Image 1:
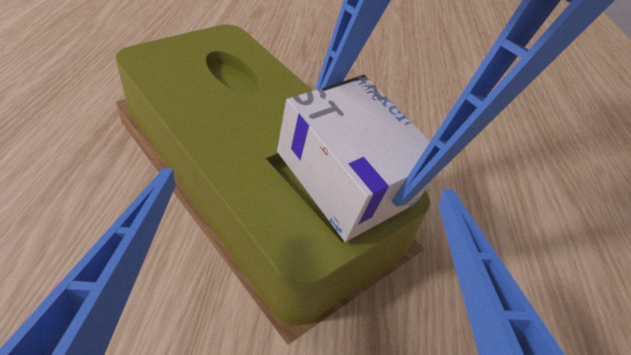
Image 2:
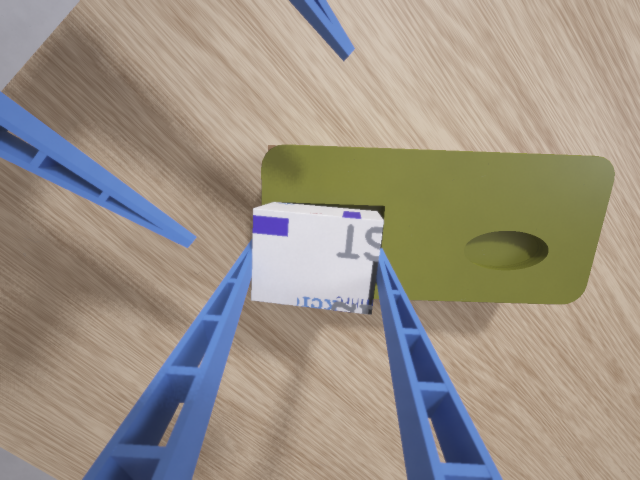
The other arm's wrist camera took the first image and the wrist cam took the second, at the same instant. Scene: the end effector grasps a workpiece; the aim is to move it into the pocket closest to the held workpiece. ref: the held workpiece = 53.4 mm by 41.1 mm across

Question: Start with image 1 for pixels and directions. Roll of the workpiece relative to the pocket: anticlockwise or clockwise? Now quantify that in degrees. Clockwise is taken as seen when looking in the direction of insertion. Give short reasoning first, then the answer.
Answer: Across its leading end, its midline runs from [313, 137] to [382, 222]
Matched to the pocket, that would run from [311, 138] to [384, 220]
So it's rolled about 2° clockwise
Answer: Clockwise, 2°

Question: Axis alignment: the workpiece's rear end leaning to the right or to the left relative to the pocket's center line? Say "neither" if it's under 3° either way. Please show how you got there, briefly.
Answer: Leading end at [345, 177]
30 mm back along its center line: [363, 132]
If it were straight, that would be at [358, 127]
The difference has a component of 6.2 px to the right
At about 2.49 px/mm, that's 6.2 / 2.49 = 2.5 mm
Its rear end leans asin(2.5 / 30) = 5° that way, so its leading end points to the left
Answer: Right

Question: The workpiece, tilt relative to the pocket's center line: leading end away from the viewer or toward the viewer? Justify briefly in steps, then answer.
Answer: Leading end at [345, 177]
30 mm back along its center line: [363, 132]
If it were straight, that would be at [358, 127]
The difference has a component of 3.6 px toward the viewer
At about 1.58 px/mm, that's 3.6 / 1.58 = 2.3 mm
Its rear end leans asin(2.3 / 30) = 4° that way, so its leading end points away from the viewer
Answer: Away

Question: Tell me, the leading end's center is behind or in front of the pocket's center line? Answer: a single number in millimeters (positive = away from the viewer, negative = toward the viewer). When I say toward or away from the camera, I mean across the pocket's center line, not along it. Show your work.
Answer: Image 1: leading end at [345, 177], pocket at [339, 178]
Image 2: leading end at [321, 245], pocket at [329, 245]
Let g be the gap along the axis, d the offset away from image 1's camera, and s the offset to the right in image 1
s ≈ 2.8 mm
In image 1 it looks 1.0 mm out along the axis: 0.69 g + 0.72 d - 0.01 s = 1.0
In image 2 it looks -0.5 mm out along the axis: 0.24 g + 0.84 d + 0.48 s = -0.5
Solving: g = 5.4 mm, d = -3.7 mm
Answer: -3.7
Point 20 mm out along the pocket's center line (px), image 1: [346, 147]
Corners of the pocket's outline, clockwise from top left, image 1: [265, 158], [337, 127], [415, 198], [342, 242]
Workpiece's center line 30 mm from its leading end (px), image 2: [314, 261]
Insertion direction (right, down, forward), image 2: [0.00, -0.23, 0.97]
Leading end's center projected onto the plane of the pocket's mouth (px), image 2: [321, 243]
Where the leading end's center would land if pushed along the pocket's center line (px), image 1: [343, 185]
